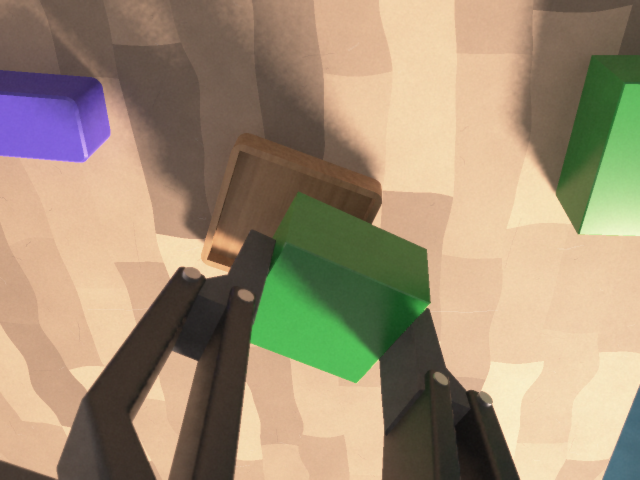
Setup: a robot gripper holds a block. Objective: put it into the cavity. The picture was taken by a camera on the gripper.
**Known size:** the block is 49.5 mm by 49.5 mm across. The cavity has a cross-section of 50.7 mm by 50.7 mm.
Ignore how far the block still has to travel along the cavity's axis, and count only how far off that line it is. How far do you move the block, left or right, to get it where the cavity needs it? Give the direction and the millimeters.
18.9 mm left
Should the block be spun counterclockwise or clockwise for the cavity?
Counterclockwise
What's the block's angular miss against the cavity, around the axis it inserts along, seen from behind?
6 degrees clockwise
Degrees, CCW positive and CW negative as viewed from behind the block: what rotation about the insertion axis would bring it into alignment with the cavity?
6°
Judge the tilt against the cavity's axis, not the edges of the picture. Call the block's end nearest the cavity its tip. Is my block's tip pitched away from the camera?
No.
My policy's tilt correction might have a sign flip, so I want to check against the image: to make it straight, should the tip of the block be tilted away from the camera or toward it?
The tip should be tilted away from the camera.
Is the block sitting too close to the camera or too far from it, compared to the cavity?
Too far
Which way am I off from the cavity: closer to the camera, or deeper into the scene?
Deeper into the scene.
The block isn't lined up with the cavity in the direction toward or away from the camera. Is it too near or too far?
Too far
